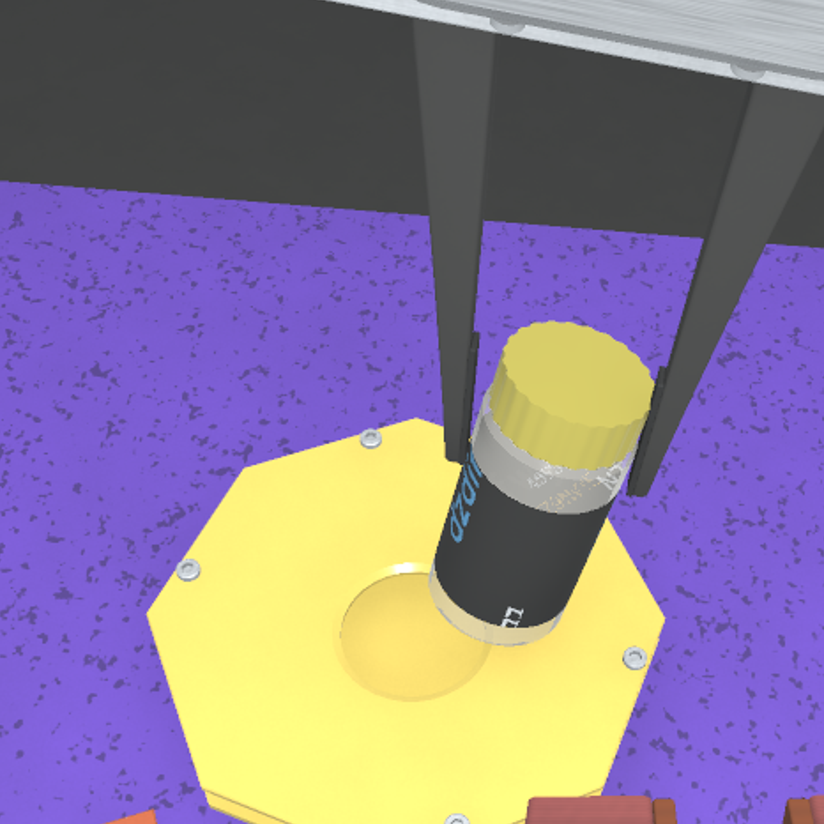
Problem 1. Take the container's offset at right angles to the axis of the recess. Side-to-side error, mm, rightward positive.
20.4 mm
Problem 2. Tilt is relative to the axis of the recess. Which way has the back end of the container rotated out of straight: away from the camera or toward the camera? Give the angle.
Away from the camera, 8.3°
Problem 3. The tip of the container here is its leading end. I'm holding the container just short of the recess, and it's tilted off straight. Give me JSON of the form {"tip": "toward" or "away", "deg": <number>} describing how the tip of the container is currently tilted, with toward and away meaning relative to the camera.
{"tip": "toward", "deg": 8.3}
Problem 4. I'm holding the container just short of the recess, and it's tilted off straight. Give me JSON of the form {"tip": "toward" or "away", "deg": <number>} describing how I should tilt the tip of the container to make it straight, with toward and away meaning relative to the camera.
{"tip": "away", "deg": 8.3}
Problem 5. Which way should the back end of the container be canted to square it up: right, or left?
It should be canted left.
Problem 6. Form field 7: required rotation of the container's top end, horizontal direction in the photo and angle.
Left, 11.9°
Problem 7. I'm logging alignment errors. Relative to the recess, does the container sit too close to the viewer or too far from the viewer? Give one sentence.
It sits too far from the viewer.
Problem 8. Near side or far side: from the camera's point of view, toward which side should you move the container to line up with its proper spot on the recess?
Near side
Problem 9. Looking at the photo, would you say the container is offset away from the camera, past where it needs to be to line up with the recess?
Yes
